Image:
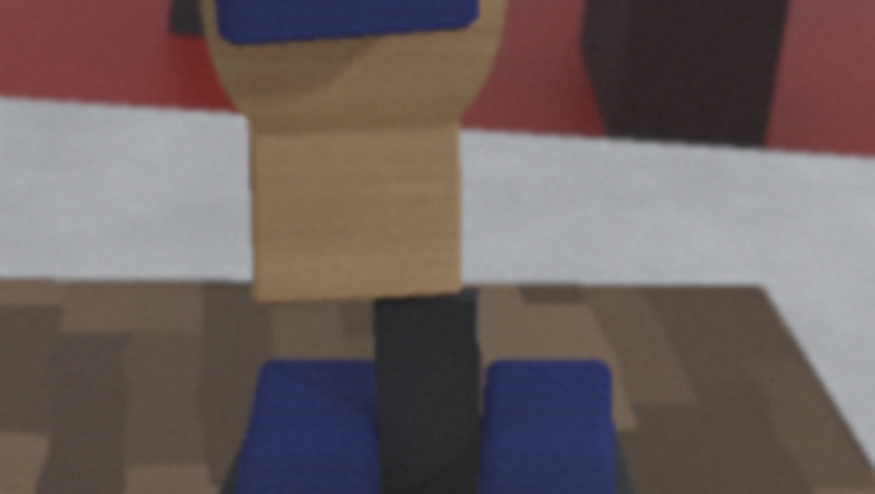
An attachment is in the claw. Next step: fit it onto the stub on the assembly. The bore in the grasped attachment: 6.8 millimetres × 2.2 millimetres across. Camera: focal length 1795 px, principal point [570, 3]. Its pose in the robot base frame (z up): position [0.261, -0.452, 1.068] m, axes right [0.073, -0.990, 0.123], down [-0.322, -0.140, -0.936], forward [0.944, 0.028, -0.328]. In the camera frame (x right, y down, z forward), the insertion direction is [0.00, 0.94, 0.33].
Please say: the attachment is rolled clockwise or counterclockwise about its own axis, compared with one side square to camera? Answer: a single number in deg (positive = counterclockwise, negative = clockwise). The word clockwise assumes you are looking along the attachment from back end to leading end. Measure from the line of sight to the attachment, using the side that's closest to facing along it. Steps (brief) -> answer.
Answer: Across its leading end, its midline runs from [252, 285] to [455, 273]
Square to the camera, that would run from [252, 283] to [456, 275]
So it's rolled about 3° counterclockwise
Final answer: 3
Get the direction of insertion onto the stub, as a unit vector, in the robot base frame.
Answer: [0.01, -0.12, -0.99]
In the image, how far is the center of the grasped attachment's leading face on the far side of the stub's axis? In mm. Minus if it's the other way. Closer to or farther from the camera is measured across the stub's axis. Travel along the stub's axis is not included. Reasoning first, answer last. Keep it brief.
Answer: Leading end at [354, 279], stub at [426, 294]
Gap along the axis ≈ 0.8 mm
Pushed straight on, it lands at [355, 291]
Its miss has a component of 5.9 px farther from the camera
Scale that way ≈ 7.97 px/mm
Offset = 5.9 / 7.97 = 0.7 mm
Final answer: 0.7
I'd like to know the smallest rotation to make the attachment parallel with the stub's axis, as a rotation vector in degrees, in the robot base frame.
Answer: [0, -8, 1]
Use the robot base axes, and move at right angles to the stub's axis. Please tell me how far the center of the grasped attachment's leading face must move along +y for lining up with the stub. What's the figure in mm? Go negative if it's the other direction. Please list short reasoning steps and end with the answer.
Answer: Move right ≈ 4.2 mm, along [0.18, -0.98, 0.12]
Move farther from the camera ≈ -0.7 mm, along [0.98, 0.18, -0.01]
y: 4.2 × -0.98 + -0.7 × 0.18 = -4.2 mm
Final answer: -4.2
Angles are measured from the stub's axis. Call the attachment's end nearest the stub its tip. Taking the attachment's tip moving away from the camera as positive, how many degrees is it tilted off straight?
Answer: -8°
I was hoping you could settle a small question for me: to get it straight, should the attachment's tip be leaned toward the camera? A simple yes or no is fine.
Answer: No
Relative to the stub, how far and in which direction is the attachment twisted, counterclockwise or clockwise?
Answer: It's twisted 10° counterclockwise.
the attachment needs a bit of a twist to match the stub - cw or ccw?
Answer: cw
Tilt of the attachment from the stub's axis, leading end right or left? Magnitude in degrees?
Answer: Left, 1°
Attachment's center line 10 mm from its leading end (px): [351, 118]
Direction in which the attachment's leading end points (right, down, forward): [0.00, 0.98, 0.19]
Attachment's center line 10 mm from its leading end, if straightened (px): [348, 126]
